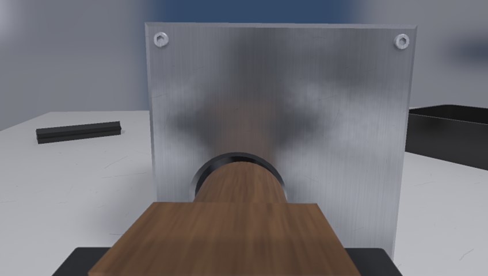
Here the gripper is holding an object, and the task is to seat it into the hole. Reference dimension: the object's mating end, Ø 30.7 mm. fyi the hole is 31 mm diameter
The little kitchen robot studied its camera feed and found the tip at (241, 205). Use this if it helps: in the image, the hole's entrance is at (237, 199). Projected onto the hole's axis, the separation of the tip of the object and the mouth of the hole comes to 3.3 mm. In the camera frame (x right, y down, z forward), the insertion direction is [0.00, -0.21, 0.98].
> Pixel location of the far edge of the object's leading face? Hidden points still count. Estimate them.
(238, 247)
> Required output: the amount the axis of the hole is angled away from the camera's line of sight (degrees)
22
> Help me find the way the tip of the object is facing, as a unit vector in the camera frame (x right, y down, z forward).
[0.00, -0.11, 0.99]
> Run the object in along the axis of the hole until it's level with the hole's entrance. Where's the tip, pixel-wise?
(241, 201)
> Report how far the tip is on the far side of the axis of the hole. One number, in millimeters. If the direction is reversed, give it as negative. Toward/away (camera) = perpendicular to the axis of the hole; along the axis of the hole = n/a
0.6
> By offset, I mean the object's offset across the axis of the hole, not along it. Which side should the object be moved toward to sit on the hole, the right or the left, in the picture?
left
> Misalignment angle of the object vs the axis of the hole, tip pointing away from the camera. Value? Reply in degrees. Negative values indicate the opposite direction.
6
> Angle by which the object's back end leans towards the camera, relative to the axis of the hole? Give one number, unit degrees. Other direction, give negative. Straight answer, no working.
6
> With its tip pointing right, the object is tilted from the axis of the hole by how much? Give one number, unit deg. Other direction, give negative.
1
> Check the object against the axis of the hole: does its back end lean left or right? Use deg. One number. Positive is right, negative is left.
-1
